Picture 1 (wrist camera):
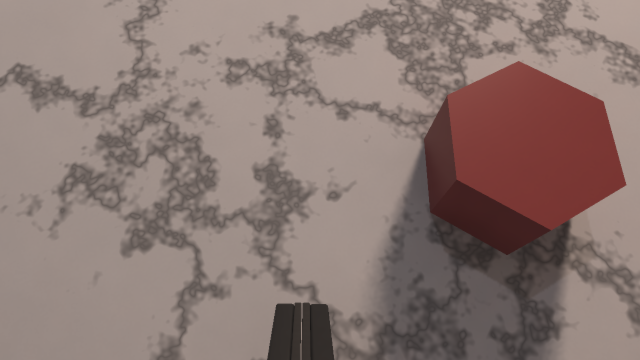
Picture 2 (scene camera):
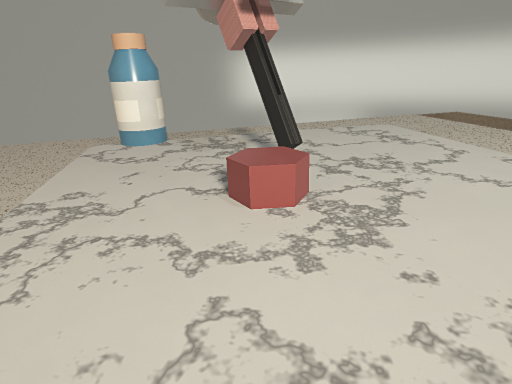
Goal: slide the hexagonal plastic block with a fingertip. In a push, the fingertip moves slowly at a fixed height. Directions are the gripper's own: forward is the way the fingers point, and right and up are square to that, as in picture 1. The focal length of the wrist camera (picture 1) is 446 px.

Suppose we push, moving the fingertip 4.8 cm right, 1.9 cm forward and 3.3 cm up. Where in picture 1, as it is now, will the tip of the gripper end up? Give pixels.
(493, 181)

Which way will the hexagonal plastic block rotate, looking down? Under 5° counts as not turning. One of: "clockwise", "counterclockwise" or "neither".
neither
